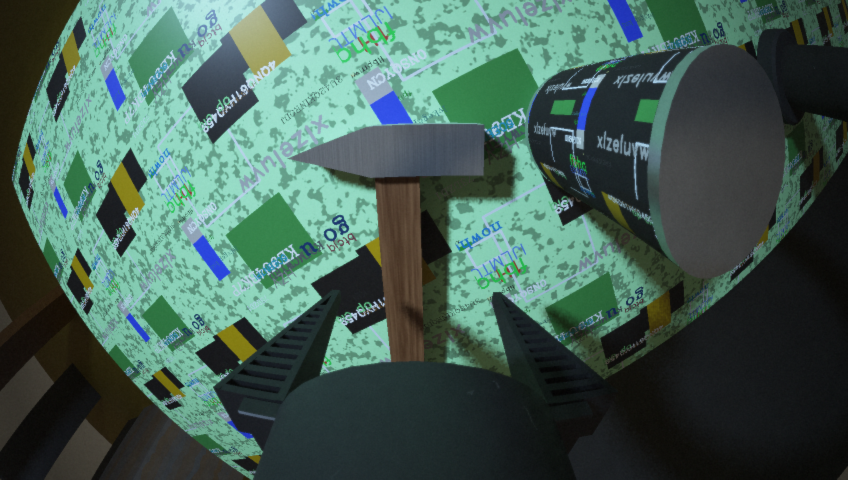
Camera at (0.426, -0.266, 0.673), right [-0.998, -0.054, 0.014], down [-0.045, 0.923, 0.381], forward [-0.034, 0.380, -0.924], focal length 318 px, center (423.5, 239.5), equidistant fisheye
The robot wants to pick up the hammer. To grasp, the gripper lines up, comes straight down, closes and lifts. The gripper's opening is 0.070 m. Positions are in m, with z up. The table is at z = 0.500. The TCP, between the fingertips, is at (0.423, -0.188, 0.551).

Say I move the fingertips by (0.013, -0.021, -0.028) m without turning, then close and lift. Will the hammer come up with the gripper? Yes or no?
No

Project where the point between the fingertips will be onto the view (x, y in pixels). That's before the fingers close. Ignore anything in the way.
(393, 231)

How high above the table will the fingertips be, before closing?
0.023 m

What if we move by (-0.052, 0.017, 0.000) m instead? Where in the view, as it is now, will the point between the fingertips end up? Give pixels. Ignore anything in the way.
(519, 327)

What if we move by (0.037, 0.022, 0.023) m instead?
(329, 361)
